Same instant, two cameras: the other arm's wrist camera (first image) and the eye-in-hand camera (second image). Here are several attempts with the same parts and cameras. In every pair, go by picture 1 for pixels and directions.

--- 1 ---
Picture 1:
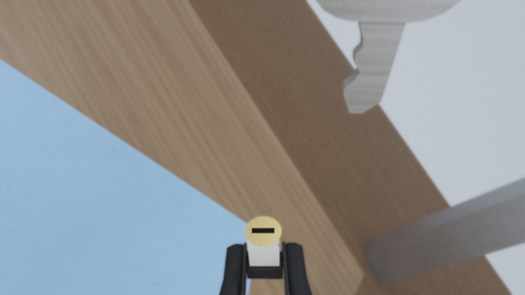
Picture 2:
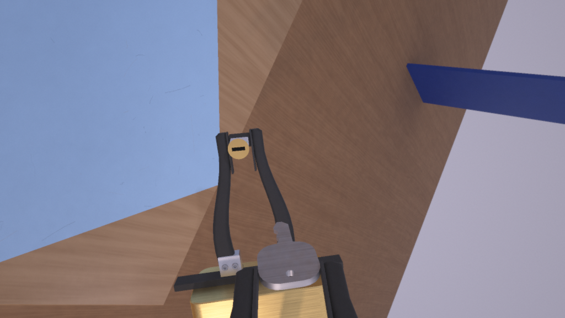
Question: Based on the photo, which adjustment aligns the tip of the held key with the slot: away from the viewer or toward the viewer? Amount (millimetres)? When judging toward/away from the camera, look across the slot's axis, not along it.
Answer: 21.3 mm away
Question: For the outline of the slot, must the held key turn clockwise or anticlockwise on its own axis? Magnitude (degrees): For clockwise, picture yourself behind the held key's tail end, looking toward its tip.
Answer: 0°

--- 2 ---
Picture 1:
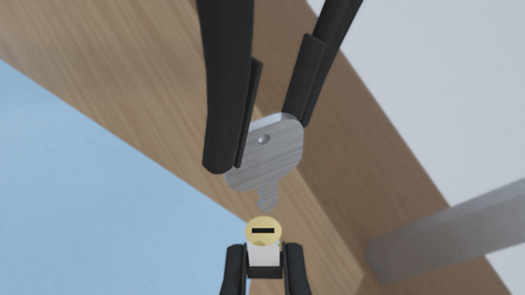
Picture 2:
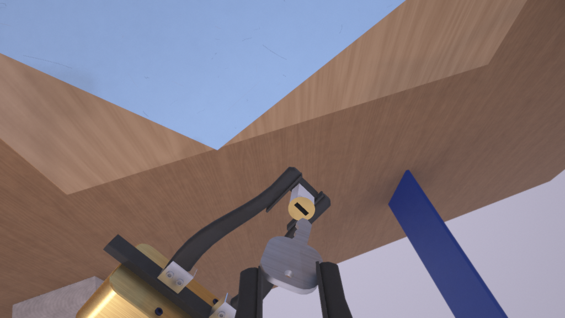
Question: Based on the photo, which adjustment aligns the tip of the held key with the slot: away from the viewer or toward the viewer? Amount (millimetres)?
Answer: 0.9 mm toward
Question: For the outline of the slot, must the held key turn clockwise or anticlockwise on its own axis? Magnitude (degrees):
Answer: 27° clockwise

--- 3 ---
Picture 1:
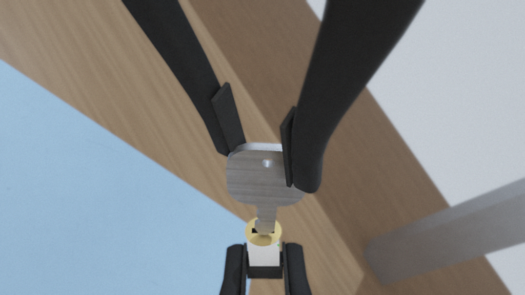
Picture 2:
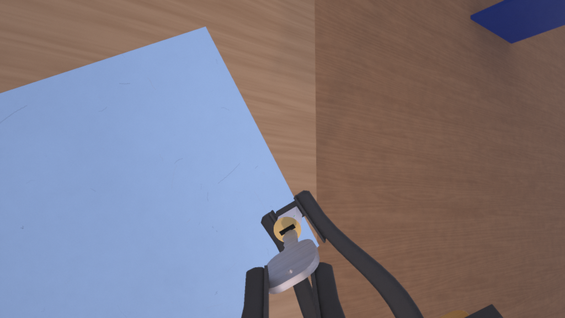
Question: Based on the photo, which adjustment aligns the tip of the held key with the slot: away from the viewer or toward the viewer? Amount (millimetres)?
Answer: 1.6 mm away
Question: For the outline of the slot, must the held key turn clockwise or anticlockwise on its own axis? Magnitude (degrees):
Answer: 1° anticlockwise

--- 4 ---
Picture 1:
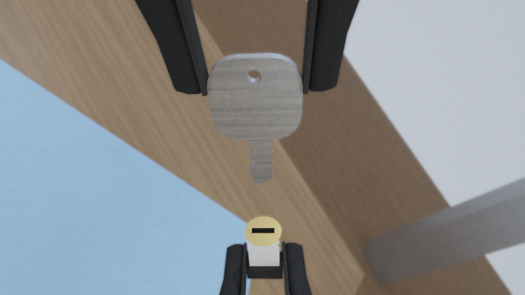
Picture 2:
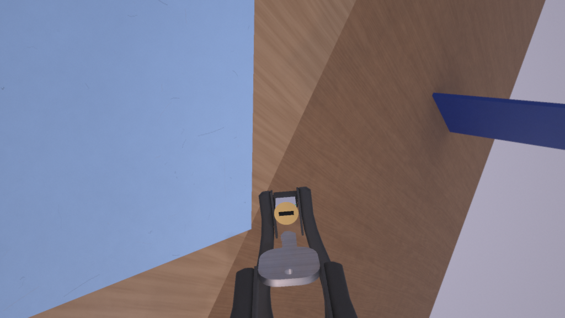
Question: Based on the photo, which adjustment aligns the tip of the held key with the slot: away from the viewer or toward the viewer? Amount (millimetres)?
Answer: 0.0 mm
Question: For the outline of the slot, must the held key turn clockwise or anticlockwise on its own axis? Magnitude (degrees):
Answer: 0°

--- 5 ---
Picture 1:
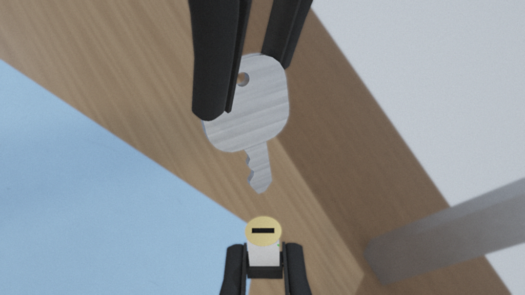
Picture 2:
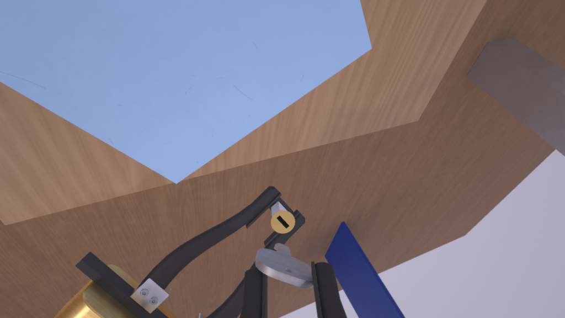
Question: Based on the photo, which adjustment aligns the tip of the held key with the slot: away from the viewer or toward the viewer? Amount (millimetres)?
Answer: 4.2 mm away
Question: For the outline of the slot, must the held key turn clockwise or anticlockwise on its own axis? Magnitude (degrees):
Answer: 28° clockwise

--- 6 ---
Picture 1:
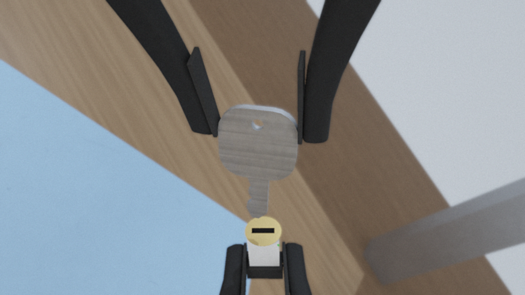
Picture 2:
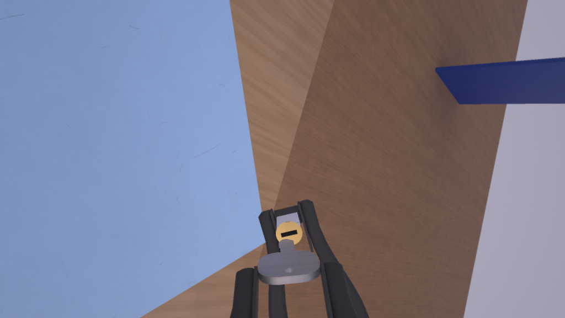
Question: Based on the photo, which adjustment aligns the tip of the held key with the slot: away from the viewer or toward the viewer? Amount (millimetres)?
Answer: 0.5 mm toward
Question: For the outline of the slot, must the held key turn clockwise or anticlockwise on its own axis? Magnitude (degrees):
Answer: 9° anticlockwise
